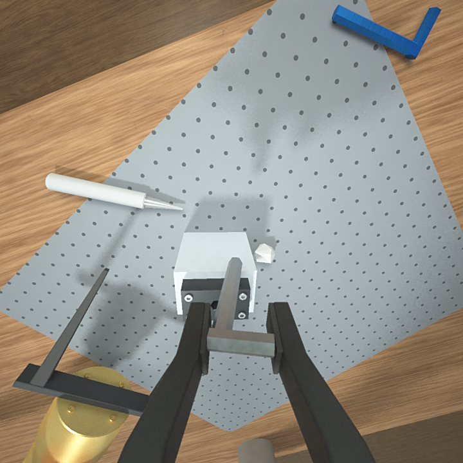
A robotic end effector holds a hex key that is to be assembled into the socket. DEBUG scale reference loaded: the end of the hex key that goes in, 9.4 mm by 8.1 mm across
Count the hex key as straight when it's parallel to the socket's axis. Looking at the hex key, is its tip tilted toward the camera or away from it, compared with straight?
away
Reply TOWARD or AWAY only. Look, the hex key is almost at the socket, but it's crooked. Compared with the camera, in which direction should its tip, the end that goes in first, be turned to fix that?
TOWARD
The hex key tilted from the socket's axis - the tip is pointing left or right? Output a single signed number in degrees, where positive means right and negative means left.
11
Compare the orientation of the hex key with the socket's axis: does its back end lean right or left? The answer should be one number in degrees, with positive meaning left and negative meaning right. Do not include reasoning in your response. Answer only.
11
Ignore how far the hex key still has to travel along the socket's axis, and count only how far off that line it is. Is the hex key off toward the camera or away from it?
toward
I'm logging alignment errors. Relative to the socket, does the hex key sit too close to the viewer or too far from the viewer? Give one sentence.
It sits too close to the viewer.
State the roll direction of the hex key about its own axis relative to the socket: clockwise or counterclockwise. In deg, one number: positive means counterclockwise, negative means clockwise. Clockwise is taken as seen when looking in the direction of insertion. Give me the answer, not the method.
2
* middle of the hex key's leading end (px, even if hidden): [235, 262]
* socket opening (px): [217, 305]
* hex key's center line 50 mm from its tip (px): [224, 316]
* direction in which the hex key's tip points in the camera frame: [0.12, -0.39, 0.91]
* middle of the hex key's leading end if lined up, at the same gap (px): [217, 306]
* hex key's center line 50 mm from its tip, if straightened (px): [244, 319]
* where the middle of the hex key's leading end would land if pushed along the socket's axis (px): [235, 261]
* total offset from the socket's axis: 40.3 mm
